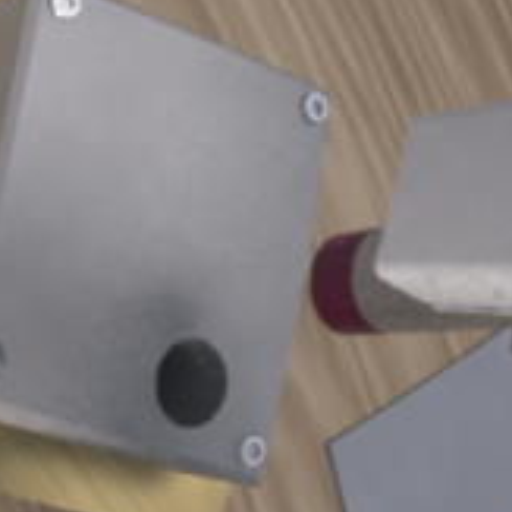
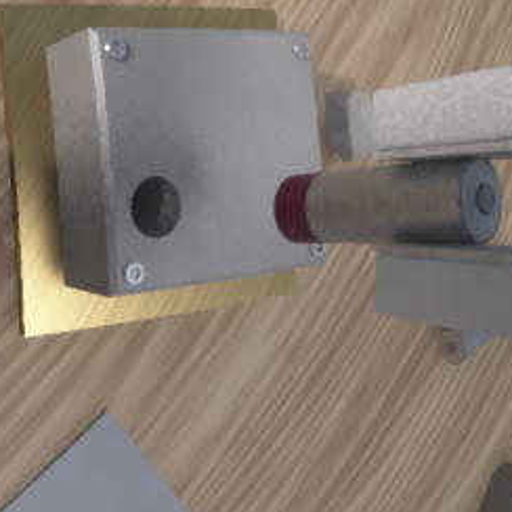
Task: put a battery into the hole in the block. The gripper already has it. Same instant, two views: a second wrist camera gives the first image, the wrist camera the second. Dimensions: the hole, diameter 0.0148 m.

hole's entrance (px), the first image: x=192, y=383
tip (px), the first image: x=345, y=284
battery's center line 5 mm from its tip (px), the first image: x=366, y=282
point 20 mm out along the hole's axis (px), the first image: x=259, y=386
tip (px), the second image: x=296, y=209
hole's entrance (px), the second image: x=156, y=207
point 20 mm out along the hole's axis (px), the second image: x=202, y=207
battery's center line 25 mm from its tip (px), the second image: x=379, y=205
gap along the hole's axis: 34.6 mm
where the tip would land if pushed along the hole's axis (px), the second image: x=207, y=207
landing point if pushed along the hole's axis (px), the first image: x=218, y=295
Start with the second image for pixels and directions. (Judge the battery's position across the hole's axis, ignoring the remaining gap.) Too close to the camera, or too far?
Too far.
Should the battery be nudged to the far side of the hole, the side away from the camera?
No
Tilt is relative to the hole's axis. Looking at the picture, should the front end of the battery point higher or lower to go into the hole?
higher
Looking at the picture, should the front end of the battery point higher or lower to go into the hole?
higher
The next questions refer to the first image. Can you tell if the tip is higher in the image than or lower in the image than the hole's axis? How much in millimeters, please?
14.4 mm higher
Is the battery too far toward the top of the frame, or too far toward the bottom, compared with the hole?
Too far toward the top
